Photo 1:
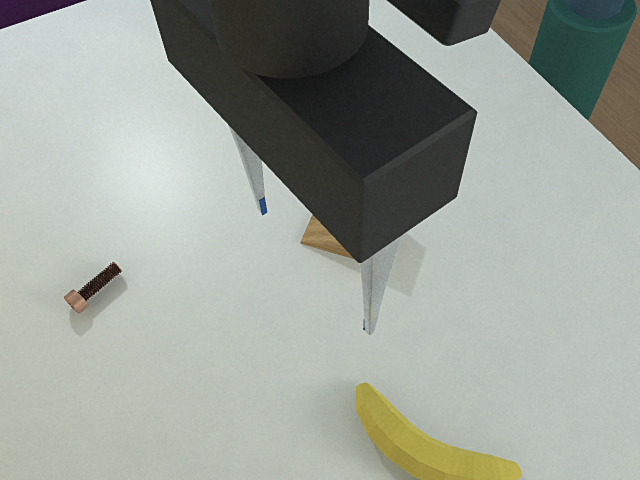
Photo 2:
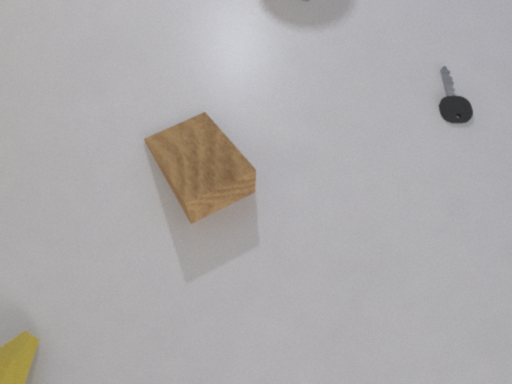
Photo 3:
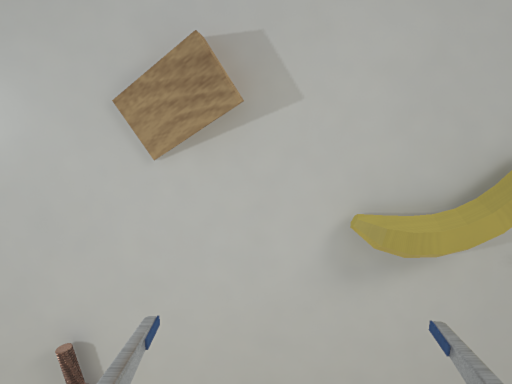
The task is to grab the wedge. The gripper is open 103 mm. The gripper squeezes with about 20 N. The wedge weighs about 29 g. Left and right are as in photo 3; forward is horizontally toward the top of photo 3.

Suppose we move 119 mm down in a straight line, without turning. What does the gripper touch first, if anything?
The banana
